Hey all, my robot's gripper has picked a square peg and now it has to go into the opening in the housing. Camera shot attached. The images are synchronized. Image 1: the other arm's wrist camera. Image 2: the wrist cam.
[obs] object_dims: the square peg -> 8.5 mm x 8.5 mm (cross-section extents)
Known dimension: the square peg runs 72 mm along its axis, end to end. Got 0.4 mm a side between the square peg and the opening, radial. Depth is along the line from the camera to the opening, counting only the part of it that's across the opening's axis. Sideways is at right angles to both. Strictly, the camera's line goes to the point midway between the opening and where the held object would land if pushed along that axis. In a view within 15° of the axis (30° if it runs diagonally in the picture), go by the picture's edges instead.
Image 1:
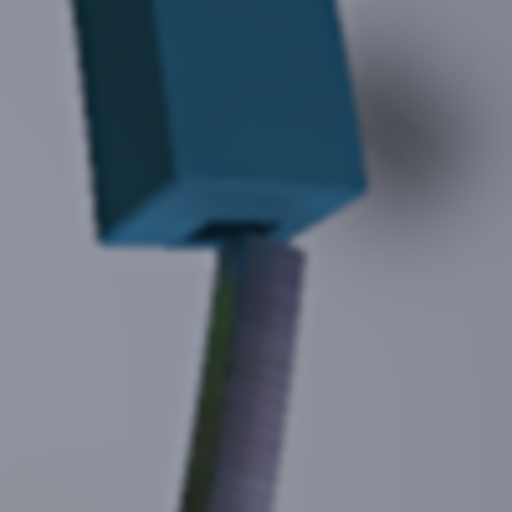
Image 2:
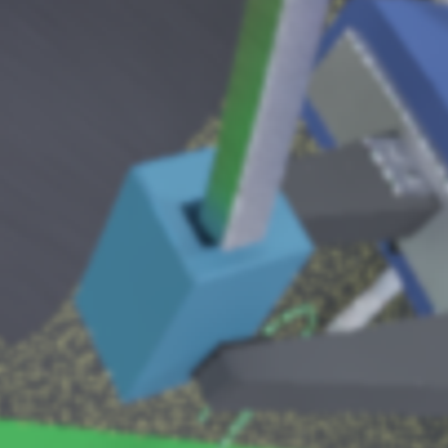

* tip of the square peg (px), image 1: (261, 249)
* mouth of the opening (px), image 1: (231, 232)
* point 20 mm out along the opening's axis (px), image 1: (246, 404)
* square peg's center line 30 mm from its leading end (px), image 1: (225, 503)
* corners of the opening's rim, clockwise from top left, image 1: (179, 242), (212, 219), (284, 223), (249, 245)
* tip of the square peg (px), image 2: (230, 228)
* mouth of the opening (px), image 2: (213, 220)
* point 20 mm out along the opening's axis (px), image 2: (252, 148)
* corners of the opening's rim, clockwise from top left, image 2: (177, 203), (223, 191), (249, 237), (203, 250)
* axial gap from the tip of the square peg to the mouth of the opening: 2 mm
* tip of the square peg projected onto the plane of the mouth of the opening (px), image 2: (226, 235)
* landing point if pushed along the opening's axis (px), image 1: (259, 232)
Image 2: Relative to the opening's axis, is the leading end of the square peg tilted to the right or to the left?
right
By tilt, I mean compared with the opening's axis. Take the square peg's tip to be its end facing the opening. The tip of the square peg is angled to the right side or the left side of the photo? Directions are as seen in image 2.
It is angled to the right side.
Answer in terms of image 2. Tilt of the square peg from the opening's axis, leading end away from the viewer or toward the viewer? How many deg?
toward, 9 degrees
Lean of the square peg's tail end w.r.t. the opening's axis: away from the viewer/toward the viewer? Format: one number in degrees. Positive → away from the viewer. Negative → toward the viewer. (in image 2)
9
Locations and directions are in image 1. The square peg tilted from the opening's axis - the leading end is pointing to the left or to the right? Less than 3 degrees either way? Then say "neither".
right
